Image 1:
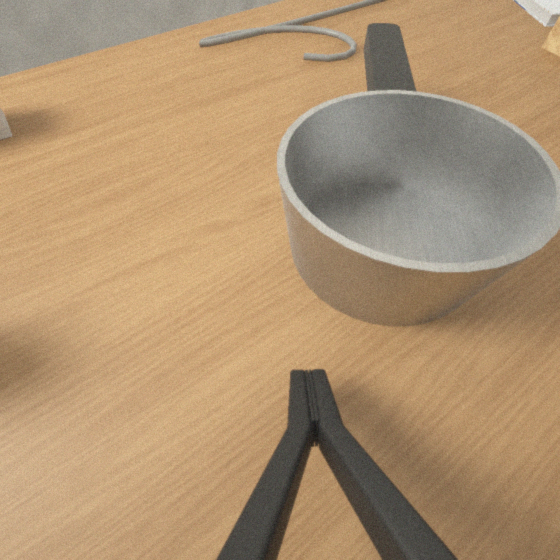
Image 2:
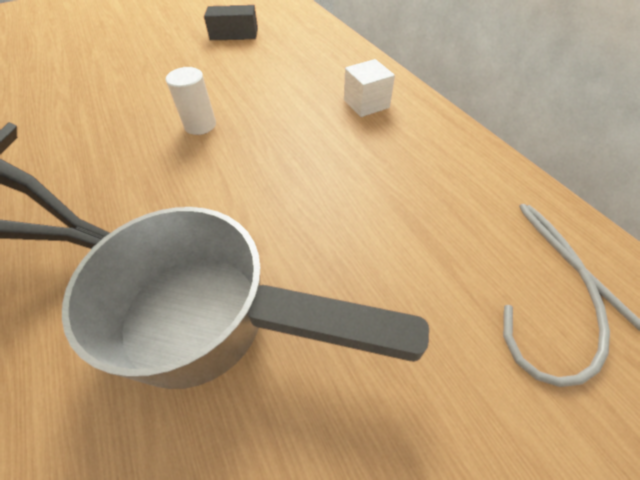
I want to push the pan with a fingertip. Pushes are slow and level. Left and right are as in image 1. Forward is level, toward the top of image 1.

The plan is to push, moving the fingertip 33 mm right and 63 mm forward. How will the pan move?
It slides along with almost no turn.

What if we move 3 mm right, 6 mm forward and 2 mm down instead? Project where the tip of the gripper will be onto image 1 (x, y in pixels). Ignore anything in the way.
(313, 368)

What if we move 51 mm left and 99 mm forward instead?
(208, 204)

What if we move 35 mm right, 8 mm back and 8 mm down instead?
(396, 407)

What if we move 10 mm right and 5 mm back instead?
(333, 394)
